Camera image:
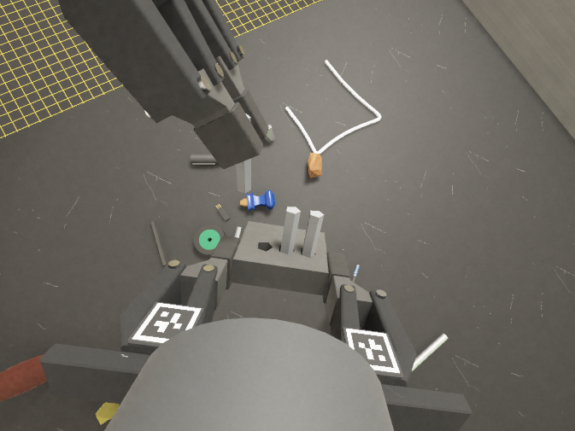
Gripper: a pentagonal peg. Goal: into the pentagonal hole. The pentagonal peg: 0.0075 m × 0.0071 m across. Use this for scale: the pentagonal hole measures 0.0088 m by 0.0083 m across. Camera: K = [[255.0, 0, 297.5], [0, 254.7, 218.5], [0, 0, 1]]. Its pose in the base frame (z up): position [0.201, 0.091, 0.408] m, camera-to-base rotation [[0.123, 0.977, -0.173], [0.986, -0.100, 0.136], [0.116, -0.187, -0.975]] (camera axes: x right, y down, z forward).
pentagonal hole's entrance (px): (264, 246)
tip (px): (244, 189)
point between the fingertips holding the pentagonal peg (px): (247, 147)
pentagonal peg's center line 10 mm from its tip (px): (243, 173)
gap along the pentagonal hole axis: 25.2 mm
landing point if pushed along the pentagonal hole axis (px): (241, 227)
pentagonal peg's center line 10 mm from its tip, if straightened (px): (245, 171)
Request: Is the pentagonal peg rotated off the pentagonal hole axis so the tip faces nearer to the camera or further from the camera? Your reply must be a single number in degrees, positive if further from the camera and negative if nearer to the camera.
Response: 13
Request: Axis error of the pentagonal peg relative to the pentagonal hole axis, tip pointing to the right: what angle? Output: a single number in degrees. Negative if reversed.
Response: 3
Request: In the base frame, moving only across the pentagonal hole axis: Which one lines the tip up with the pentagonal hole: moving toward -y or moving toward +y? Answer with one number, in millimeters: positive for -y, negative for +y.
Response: -12.4
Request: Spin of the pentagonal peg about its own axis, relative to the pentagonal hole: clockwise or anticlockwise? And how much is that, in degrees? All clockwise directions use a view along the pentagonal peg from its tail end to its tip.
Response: Hard to tell from this view: probably between 13° clockwise and 16° anticlockwise. A closer look or another angle would help.
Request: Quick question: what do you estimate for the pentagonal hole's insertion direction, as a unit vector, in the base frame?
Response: [0.73, -0.18, -0.66]
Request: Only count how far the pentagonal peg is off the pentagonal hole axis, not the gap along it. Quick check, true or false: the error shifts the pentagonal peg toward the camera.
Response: False
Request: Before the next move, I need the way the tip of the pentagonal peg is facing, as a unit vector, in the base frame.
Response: [0.57, -0.10, -0.82]
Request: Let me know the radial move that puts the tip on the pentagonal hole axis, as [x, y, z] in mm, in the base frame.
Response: [13.7, 12.4, 11.9]
